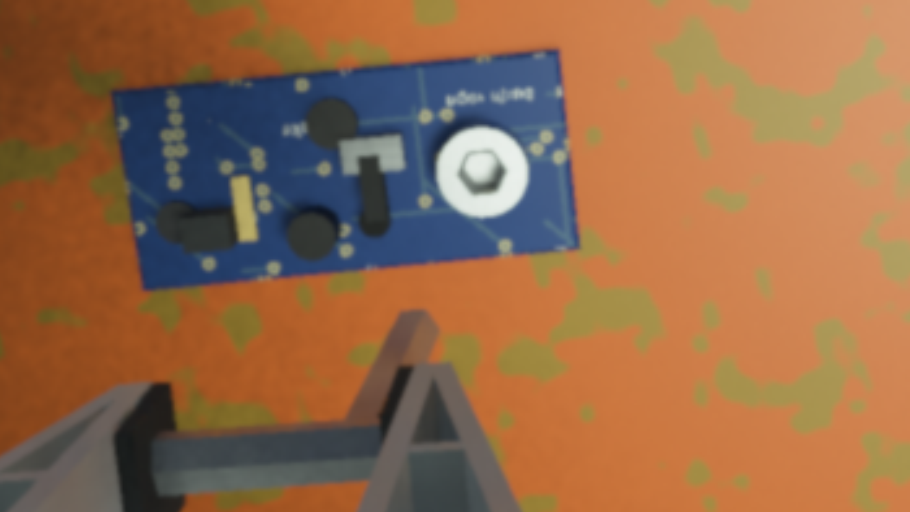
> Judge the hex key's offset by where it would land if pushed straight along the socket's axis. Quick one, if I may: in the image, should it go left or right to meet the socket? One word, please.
right
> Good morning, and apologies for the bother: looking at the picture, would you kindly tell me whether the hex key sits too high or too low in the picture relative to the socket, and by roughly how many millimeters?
Too low, by 3.1 mm
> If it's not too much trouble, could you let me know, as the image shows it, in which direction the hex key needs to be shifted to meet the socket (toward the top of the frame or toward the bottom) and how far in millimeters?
Toward the top of the frame, 3.1 mm
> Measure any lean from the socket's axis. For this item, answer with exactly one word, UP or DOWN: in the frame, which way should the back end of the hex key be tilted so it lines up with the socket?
DOWN
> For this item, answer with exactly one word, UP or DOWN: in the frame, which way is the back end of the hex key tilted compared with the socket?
UP
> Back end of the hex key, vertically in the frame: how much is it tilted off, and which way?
3°, up
